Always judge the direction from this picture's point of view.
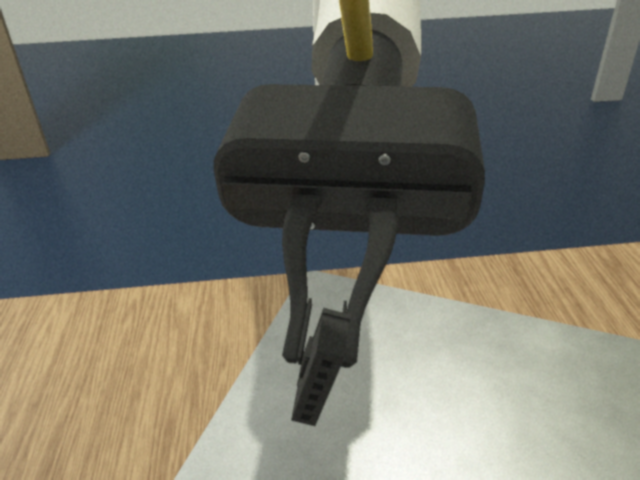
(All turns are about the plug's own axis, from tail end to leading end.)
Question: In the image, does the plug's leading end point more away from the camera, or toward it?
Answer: toward

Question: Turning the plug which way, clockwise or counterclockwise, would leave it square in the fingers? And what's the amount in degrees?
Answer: counterclockwise, 15 deg

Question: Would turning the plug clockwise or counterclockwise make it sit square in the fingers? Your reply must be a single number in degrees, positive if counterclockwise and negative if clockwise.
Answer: 15
